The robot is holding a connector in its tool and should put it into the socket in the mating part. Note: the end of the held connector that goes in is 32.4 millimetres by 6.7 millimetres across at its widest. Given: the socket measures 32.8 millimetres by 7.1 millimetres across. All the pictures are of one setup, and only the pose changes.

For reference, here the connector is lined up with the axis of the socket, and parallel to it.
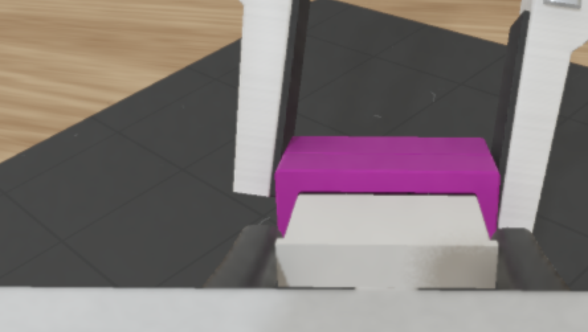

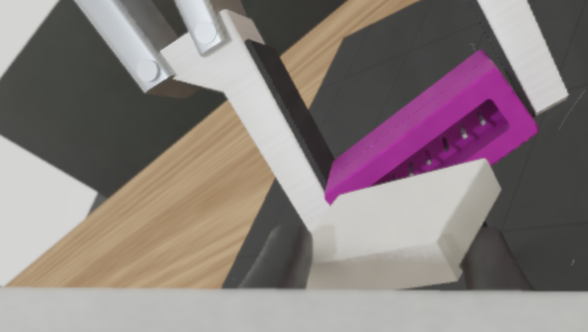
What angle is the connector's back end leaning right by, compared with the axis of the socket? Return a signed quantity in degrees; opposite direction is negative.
-26.2
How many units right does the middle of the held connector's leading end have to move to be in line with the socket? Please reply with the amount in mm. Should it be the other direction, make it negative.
3.2
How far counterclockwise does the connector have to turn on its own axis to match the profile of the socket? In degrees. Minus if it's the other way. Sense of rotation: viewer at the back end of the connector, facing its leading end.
11.2
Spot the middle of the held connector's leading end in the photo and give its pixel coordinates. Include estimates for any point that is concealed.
(415, 192)
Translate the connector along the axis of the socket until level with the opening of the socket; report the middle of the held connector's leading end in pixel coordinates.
(413, 174)
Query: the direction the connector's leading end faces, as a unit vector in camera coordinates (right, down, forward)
[0.41, -0.62, 0.67]
